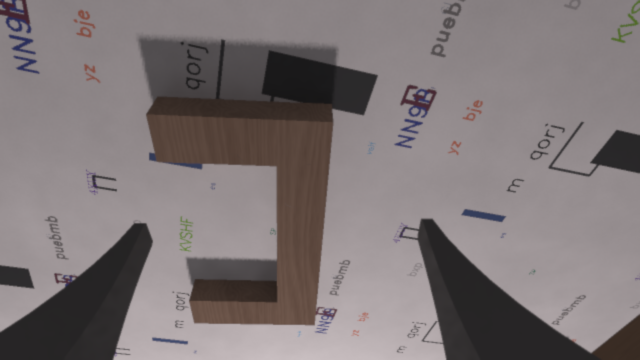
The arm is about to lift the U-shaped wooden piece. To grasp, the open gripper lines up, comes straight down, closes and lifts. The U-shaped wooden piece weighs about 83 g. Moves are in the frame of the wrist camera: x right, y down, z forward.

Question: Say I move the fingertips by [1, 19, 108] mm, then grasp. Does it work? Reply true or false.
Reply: true

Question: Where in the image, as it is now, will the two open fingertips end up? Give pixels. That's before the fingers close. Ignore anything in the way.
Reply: [226, 240] and [376, 238]

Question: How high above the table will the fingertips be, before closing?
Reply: 14 mm

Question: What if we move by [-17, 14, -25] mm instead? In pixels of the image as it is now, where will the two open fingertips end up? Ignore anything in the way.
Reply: [48, 295] and [381, 288]

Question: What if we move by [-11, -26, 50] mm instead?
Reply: [171, 161] and [368, 159]

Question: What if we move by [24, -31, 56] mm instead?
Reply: [250, 151] and [440, 148]
